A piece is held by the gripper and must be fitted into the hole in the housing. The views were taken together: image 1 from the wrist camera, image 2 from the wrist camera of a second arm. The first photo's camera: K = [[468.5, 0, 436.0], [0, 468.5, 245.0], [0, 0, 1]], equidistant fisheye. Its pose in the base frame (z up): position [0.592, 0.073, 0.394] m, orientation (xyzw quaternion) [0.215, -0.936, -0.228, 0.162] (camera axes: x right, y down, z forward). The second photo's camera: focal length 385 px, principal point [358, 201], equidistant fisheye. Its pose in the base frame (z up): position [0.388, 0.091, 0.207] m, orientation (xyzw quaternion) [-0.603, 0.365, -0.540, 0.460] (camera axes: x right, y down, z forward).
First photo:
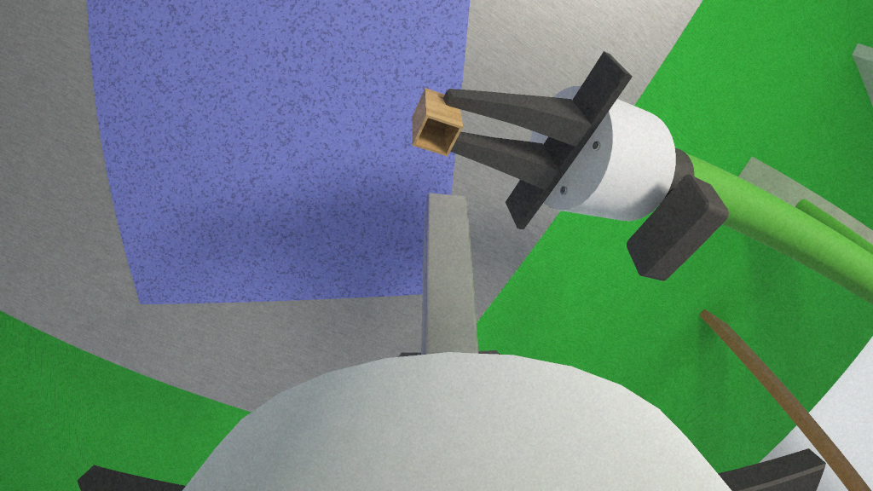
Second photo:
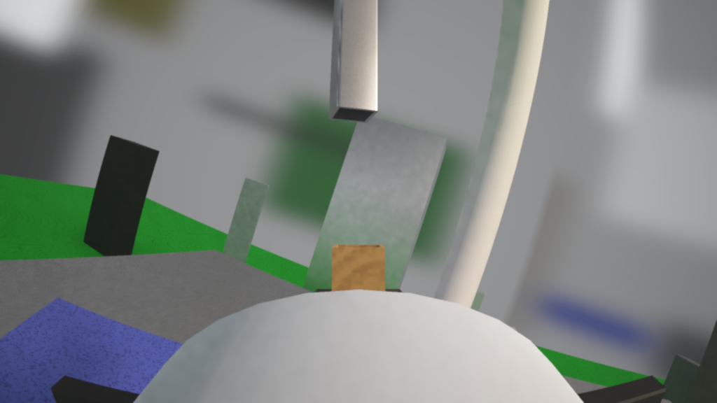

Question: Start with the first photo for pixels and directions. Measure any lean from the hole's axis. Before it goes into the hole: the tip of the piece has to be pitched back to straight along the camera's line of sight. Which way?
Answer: Toward the lens

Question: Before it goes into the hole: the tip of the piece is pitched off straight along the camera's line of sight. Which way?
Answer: Away from the lens

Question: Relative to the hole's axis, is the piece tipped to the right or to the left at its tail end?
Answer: left

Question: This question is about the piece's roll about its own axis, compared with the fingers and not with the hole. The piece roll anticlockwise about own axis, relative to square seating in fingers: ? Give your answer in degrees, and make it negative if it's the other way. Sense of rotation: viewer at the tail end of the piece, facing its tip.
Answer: -8

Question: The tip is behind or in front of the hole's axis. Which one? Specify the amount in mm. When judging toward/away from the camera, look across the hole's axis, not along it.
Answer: behind, 2.7 mm

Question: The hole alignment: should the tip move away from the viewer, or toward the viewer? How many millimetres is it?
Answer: toward, 2.7 mm

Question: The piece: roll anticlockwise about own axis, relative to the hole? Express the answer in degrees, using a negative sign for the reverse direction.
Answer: 16

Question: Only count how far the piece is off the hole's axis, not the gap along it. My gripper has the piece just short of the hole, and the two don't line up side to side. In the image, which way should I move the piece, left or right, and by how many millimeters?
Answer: Left, 0.7 mm

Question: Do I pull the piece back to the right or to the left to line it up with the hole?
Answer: left
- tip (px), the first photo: [445, 209]
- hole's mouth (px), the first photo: [437, 136]
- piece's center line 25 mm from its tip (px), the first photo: [446, 256]
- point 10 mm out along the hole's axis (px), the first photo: [438, 148]
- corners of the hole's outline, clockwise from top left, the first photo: [427, 117], [459, 128], [446, 153], [415, 144]
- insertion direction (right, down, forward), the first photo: [-0.04, -0.73, 0.69]
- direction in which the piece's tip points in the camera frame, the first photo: [0.00, -0.70, 0.71]
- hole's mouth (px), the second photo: [358, 246]
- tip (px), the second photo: [352, 115]
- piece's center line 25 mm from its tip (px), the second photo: [354, 54]
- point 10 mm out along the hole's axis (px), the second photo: [358, 218]
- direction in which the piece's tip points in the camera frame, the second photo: [-0.02, 0.99, -0.10]
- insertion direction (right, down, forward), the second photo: [0.00, 1.00, -0.06]
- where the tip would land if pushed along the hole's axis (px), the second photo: [352, 246]
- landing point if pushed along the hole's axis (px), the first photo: [439, 141]

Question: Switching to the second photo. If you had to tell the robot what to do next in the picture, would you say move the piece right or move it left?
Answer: I'd say move it right.

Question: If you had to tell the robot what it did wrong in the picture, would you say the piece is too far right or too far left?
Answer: I'd say it's too far left.

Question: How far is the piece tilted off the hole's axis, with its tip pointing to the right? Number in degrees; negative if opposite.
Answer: -1
